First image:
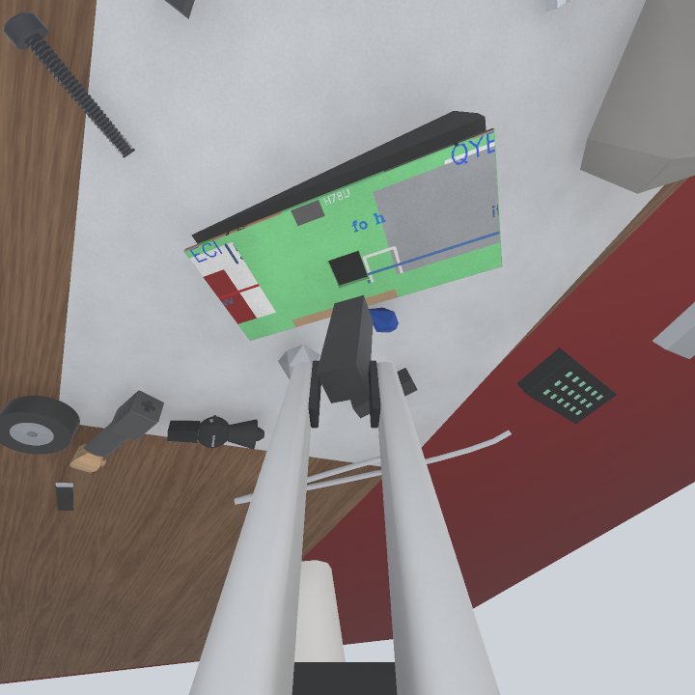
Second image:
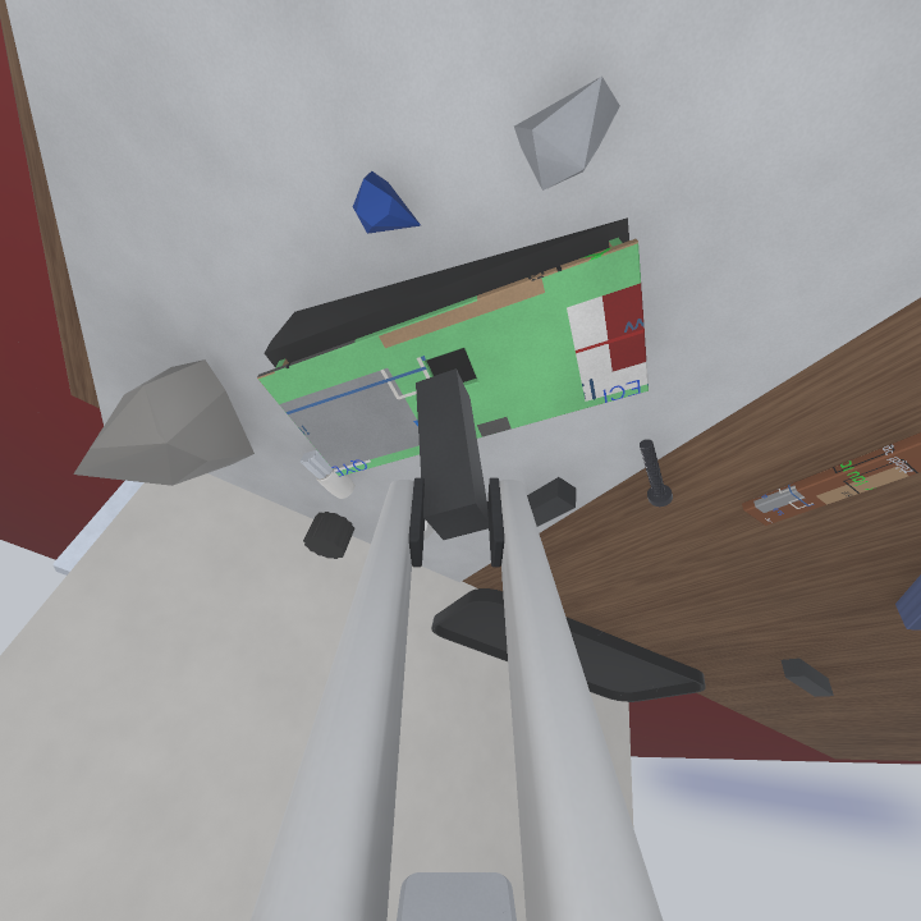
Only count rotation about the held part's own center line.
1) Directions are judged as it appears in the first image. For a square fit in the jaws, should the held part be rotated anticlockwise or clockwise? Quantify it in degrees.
Clockwise, 20 degrees

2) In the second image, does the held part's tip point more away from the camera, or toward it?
Away

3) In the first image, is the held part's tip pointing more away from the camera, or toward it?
Away
